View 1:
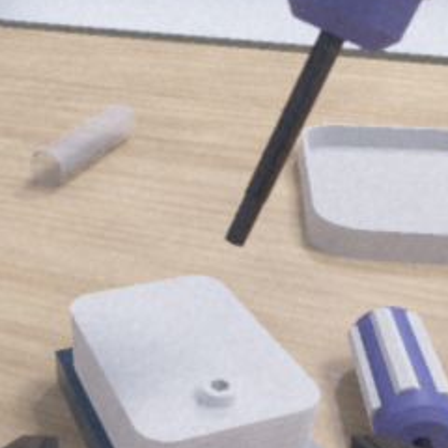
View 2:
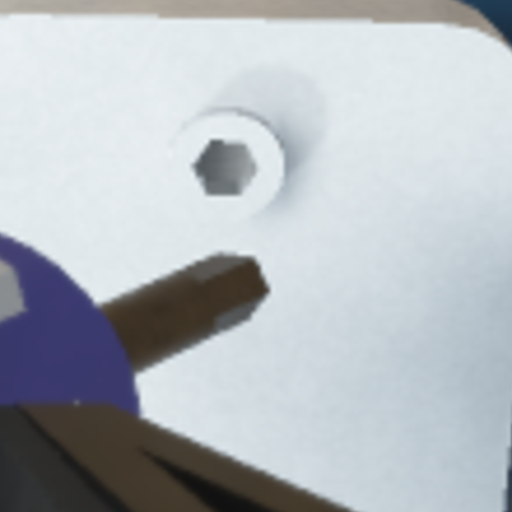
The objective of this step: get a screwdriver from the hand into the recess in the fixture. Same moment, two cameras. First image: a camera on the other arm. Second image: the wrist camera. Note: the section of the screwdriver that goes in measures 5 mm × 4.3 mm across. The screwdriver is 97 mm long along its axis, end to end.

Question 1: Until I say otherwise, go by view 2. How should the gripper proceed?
Tilt the screwdriver's rear end 22° to the right, pivoting on its leading end. Move the screwdriver 0.9 mm toward the top of the picture. Then slide it straight in.
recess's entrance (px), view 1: (219, 385)
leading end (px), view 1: (233, 242)
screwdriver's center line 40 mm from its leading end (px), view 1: (331, 37)
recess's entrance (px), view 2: (225, 168)
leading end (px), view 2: (235, 285)
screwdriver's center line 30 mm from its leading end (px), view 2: (49, 371)
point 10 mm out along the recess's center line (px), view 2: (228, 192)
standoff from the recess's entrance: 37.1 mm
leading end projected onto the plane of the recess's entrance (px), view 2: (224, 179)
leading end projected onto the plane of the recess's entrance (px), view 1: (218, 383)
